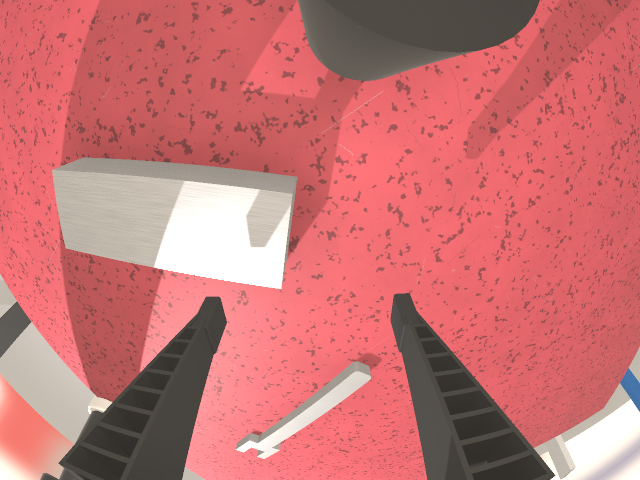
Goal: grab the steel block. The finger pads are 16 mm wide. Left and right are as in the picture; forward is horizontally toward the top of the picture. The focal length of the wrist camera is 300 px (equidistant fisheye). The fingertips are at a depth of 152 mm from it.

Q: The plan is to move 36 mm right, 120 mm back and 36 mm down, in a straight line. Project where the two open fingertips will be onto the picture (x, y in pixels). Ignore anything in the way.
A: (302, 389) and (404, 384)

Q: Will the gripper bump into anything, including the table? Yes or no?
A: No

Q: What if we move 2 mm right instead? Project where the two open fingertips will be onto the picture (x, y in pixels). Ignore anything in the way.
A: (227, 310) and (395, 307)

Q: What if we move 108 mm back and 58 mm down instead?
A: (262, 361) and (362, 360)

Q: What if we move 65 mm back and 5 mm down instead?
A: (244, 377) and (376, 377)

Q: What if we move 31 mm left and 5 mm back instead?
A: (176, 313) and (332, 316)

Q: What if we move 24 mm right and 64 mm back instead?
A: (278, 384) and (411, 379)

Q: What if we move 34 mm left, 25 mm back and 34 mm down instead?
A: (198, 305) and (326, 306)

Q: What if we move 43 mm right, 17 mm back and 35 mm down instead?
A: (307, 297) and (439, 291)

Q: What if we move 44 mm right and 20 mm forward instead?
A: (303, 281) and (474, 274)
